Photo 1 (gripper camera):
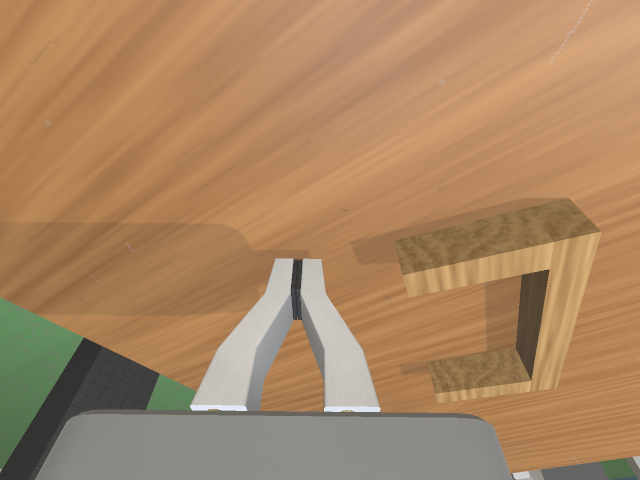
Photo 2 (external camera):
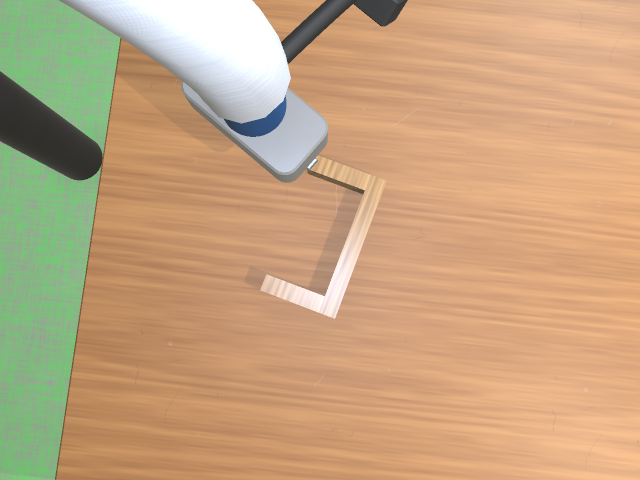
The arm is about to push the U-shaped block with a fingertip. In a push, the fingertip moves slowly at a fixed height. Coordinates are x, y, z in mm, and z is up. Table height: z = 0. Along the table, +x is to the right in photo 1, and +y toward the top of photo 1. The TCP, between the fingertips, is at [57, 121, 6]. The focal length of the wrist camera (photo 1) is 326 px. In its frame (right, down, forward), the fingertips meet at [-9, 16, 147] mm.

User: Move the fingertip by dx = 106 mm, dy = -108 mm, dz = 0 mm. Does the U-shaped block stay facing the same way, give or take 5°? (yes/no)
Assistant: no

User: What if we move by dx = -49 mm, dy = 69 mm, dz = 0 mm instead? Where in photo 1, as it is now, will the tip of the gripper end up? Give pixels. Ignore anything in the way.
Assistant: [133, 124]

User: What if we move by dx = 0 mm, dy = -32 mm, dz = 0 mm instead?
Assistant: [301, 316]
